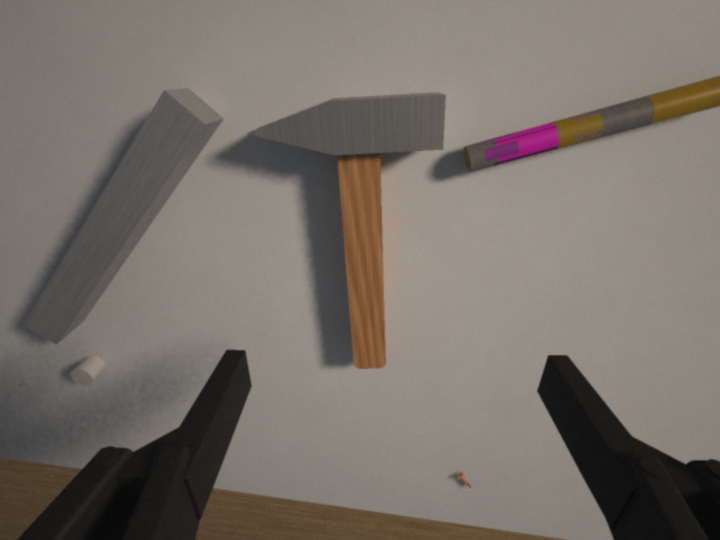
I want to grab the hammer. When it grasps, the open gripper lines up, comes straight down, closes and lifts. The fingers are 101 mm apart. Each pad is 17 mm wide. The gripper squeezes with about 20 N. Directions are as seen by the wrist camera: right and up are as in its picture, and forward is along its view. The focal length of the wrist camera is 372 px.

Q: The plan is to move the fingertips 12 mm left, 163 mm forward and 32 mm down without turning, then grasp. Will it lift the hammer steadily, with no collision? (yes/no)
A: no

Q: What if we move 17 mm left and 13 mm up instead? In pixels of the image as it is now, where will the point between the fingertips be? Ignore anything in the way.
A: [346, 333]

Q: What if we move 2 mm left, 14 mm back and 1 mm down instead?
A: [391, 387]

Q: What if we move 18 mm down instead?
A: [394, 423]

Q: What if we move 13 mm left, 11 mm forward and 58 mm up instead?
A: [357, 208]
